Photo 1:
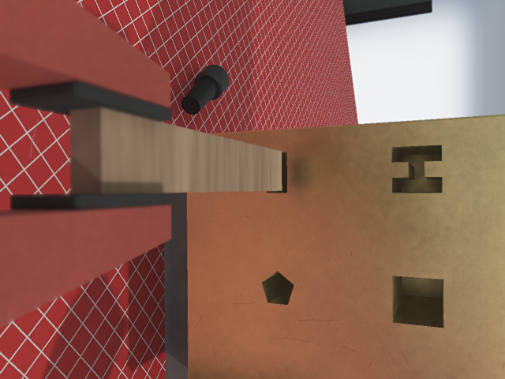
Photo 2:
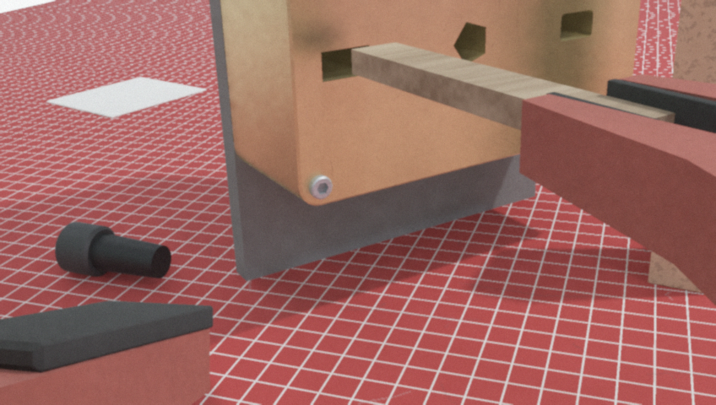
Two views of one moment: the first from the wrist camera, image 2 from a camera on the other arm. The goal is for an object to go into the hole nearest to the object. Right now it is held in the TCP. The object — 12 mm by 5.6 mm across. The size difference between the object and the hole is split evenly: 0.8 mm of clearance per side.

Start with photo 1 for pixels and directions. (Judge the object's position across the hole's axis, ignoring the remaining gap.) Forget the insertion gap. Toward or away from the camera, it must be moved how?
Away from the camera
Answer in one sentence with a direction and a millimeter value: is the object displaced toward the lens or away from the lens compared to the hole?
It is displaced 3.4 mm toward the lens.
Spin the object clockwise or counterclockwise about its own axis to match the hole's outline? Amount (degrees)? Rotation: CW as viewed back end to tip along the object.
0 degrees
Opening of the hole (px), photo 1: (276, 172)
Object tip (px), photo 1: (273, 171)
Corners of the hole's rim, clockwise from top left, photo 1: (266, 152), (286, 152), (287, 193), (266, 193)
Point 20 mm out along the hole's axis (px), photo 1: (253, 170)
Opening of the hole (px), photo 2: (346, 63)
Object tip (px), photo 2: (374, 58)
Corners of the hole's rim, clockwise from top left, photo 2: (320, 52), (369, 44), (370, 74), (322, 82)
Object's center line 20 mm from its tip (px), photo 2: (425, 72)
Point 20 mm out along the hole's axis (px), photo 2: (391, 78)
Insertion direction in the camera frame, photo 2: [-0.52, -0.31, 0.80]
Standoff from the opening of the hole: 12.8 mm
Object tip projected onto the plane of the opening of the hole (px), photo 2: (345, 49)
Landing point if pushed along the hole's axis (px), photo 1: (286, 172)
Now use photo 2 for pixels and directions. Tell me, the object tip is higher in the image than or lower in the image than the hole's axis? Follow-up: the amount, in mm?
3.2 mm higher
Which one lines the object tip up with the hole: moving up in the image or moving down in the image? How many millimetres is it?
3.2 mm down
